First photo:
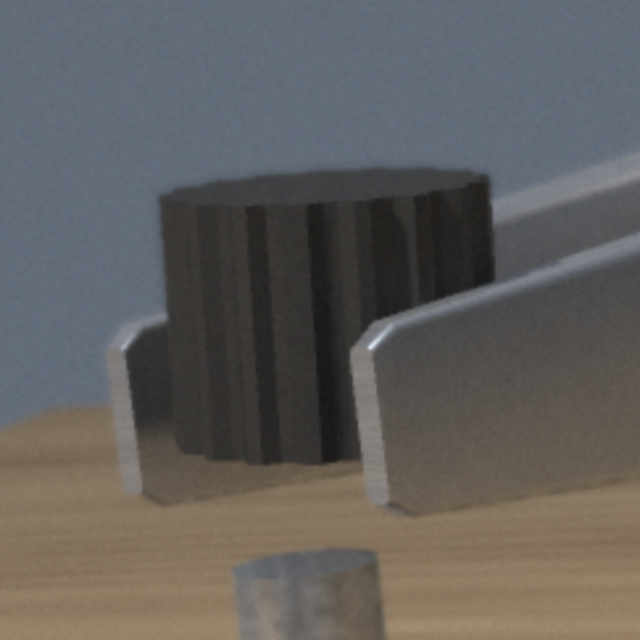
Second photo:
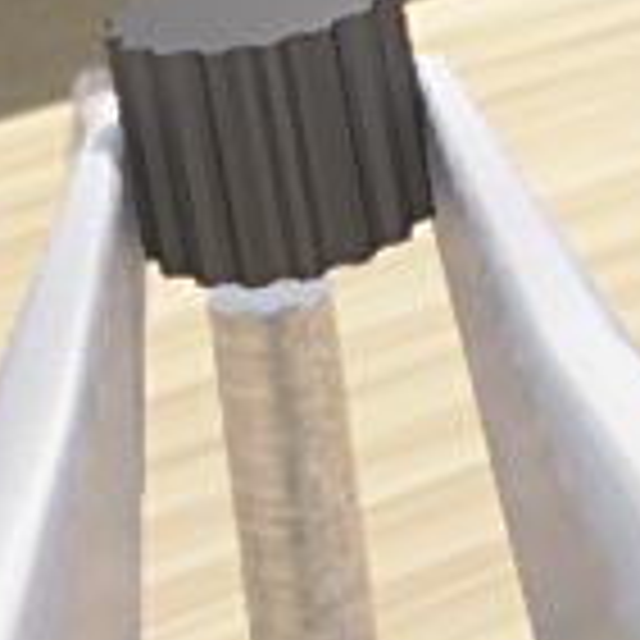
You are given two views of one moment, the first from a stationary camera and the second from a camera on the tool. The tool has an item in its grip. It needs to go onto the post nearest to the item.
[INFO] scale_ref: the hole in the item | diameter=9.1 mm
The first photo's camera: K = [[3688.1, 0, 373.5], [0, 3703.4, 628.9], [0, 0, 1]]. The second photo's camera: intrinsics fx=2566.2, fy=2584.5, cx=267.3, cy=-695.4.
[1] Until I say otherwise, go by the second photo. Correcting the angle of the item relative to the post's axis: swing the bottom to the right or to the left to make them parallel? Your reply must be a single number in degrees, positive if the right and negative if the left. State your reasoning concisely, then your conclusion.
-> Bottom at (291, 222)
10 mm back along its center line: (264, 74)
If it were straight, that would be at (271, 72)
The difference has a component of 7.3 px to the left
At about 15.15 px/mm, that's 7.3 / 15.15 = 0.5 mm
Its top leans asin(0.5 / 10) = 3° that way, so its bottom points to the right
Answer: -3
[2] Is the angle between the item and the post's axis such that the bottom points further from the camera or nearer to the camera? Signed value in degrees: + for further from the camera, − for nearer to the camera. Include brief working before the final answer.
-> If it were straight, the item would be seen about 69° from end-on
It's seen about 69° from end-on
Its top leans 69 - 69 = 0°
Answer: 0
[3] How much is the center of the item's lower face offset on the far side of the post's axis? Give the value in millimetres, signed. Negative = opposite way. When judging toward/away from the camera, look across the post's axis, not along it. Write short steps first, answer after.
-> The second photo: bottom at (291, 222), post at (269, 288)
The first photo: bottom at (340, 435), post at (304, 563)
Let g be the gap along the axis, d the offset away from the second photo's camera, and s the offset to the right in the second photo
s ≈ 2.1 mm
In the second photo it looks 3.8 mm out along the axis: 0.93 g + 0.37 d = 3.8
In the first photo it looks 3.0 mm across the axis (right is positive): -0.72 d - 0.69 s = 3.0
Solving: g = 6.5 mm, d = -6.2 mm
Answer: -6.2
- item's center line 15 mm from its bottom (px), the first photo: (324, 186)
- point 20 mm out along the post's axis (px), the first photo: (267, 226)
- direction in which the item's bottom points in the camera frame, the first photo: [0.06, 0.97, 0.22]
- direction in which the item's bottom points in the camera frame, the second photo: [0.18, 0.98, 0.04]
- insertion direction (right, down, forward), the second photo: [0.13, 0.99, 0.02]
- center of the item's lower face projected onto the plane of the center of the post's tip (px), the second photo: (303, 320)
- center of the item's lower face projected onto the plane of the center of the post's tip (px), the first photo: (351, 541)
